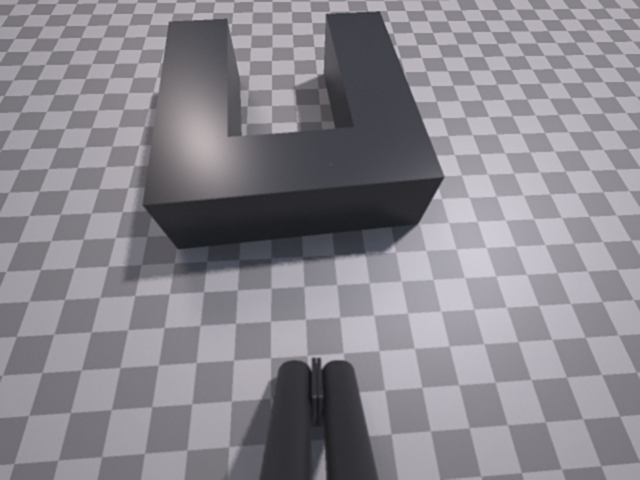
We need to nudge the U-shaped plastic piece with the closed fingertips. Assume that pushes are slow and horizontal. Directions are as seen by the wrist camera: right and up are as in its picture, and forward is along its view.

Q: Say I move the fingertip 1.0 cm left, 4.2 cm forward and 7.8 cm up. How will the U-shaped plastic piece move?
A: It slides along with almost no turn.

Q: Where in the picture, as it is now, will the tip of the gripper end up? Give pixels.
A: [295, 165]

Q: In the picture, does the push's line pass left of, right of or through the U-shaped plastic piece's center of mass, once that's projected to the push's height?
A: Through it
